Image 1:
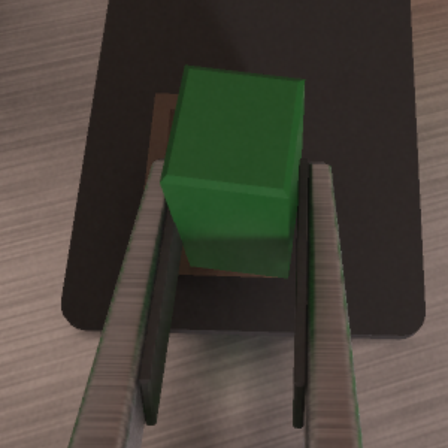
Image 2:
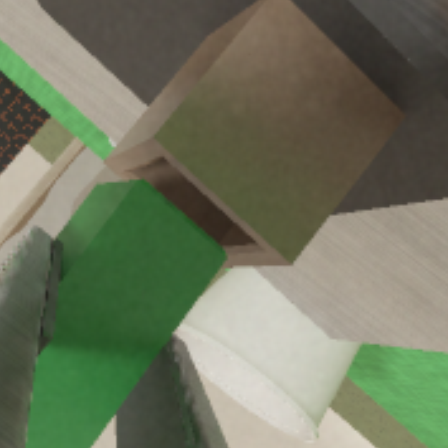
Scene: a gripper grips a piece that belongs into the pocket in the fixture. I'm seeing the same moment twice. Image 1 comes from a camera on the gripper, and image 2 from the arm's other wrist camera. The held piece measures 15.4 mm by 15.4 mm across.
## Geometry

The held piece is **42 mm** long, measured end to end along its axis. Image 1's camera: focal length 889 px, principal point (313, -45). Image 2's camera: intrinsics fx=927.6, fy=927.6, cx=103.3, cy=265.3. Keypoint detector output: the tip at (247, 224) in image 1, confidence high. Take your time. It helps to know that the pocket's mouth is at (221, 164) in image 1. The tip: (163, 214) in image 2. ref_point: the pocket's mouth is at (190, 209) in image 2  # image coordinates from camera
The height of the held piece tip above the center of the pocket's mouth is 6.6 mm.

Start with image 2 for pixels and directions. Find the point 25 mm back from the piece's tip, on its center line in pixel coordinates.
(48, 369)

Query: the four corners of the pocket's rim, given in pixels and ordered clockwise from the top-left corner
(127, 175), (164, 160), (260, 247), (211, 252)

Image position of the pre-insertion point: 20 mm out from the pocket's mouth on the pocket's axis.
(104, 316)

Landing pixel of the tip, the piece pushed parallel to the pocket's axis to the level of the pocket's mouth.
(193, 177)

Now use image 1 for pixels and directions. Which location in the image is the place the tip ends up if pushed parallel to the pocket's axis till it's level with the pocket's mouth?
(246, 235)

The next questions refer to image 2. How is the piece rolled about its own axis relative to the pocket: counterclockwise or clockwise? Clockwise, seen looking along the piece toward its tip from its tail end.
Clockwise

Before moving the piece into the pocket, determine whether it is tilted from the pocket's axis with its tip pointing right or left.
Left

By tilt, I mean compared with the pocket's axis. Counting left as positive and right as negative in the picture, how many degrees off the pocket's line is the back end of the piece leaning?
-2.4°

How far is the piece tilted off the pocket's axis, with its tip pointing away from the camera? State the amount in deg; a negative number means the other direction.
-0.9

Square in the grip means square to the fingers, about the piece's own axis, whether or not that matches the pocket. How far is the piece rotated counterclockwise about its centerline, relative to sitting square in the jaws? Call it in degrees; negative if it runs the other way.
-5.9

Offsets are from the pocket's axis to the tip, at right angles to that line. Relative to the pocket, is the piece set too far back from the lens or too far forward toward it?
Too far forward toward the lens, 12.9 mm.

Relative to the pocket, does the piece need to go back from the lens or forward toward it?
Back from the lens, 12.9 mm.
